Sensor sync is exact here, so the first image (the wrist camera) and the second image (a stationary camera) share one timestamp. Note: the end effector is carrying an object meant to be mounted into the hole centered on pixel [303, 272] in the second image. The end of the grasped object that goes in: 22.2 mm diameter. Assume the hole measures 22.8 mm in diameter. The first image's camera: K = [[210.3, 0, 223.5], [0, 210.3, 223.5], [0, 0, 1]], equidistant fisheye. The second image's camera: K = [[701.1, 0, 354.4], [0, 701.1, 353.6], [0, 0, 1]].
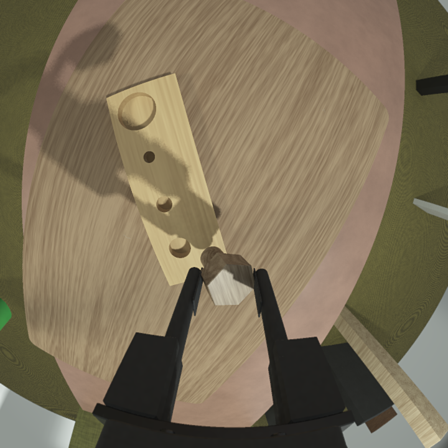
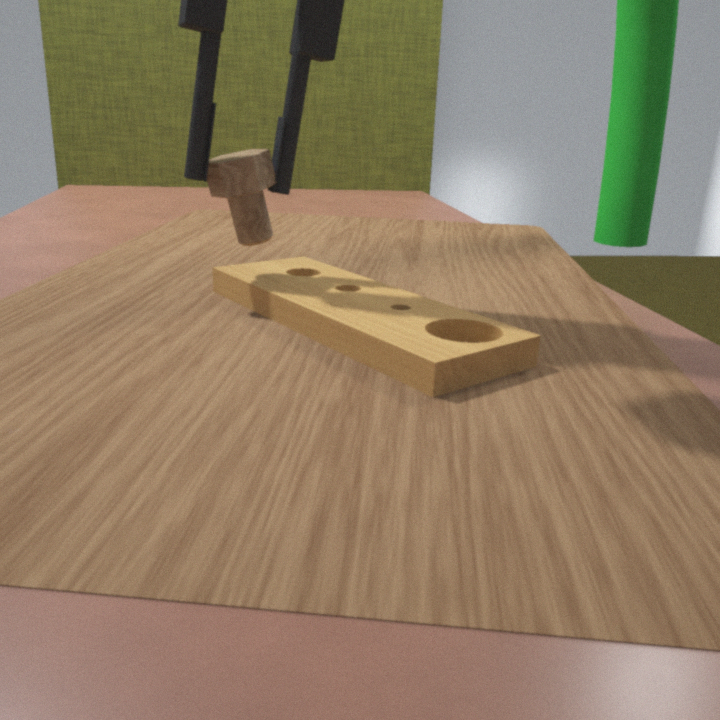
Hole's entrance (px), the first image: (179, 248)
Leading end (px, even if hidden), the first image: (211, 256)
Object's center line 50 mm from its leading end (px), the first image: (231, 284)
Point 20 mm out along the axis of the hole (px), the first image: (178, 256)
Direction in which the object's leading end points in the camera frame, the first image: [-0.35, -0.28, 0.89]
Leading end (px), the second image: (256, 241)
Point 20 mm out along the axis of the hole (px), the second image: (303, 241)
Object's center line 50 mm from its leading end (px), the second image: (236, 160)
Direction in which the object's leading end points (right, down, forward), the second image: [0.18, 0.90, 0.40]
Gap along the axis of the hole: 21 mm
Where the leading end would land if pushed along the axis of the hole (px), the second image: (256, 274)
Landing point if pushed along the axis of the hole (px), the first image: (209, 247)
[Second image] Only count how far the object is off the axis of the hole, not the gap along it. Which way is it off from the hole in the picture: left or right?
Left
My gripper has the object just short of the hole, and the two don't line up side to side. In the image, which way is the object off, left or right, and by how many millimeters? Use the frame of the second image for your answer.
Left, 30 mm
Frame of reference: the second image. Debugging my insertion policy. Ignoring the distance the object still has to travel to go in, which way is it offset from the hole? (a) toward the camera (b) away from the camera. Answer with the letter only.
a
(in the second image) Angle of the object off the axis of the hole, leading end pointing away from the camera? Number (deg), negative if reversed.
3
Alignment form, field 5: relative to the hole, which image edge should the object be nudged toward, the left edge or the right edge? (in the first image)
Left edge
